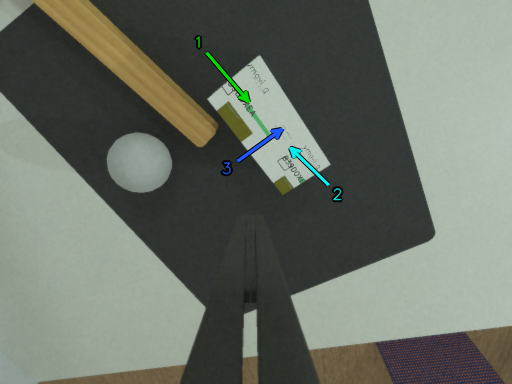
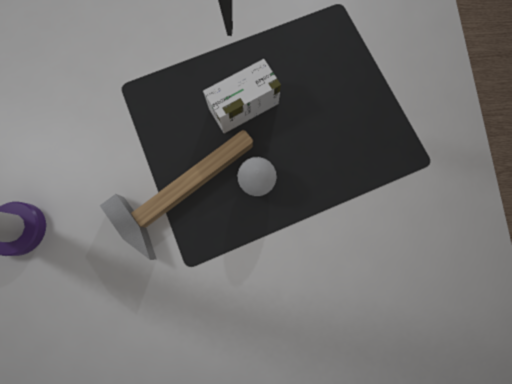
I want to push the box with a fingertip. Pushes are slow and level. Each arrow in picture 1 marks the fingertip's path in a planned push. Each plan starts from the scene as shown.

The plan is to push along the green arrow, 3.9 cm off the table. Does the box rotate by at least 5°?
No

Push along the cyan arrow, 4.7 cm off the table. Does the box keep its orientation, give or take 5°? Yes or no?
Yes

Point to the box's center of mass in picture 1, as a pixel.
(270, 125)
